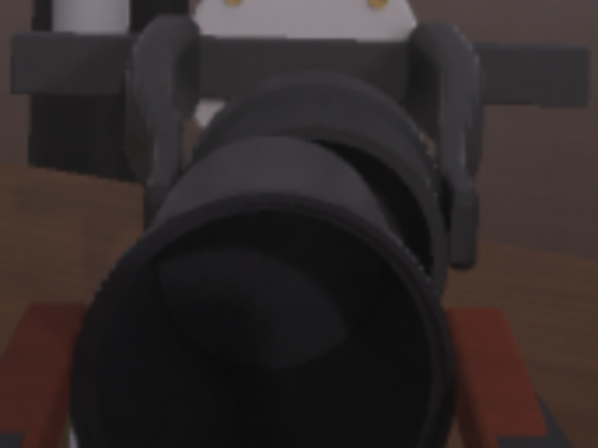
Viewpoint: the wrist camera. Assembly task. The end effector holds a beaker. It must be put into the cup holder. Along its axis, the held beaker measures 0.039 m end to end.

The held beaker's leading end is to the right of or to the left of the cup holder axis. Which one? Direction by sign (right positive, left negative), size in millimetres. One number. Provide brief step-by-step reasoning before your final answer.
Leading end at (270, 254), cup holder at (313, 261)
Gap along the axis ≈ 11.4 mm
Pushed straight in, it lands at (271, 226)
Its miss has a component of 41.8 px left
Scale that way ≈ 6.97 px/mm
Offset = 41.8 / 6.97 = 6.0 mm
=> -6.0
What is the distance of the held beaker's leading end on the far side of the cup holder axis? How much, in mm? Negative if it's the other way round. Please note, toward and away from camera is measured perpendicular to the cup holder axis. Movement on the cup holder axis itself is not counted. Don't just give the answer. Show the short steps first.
Leading end at (270, 254), cup holder at (313, 261)
Gap along the axis ≈ 11.4 mm
Pushed straight in, it lands at (271, 226)
Its miss has a component of 36.3 px to the near side
Scale that way ≈ 6.99 px/mm
Offset = 36.3 / 6.99 = 5.2 mm
=> -5.2
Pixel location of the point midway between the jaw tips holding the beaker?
(266, 335)
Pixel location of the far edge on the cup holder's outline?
(314, 382)
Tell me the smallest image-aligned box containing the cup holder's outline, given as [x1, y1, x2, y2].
[192, 140, 432, 381]
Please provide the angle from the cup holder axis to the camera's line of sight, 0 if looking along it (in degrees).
20
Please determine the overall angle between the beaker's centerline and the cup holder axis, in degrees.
0
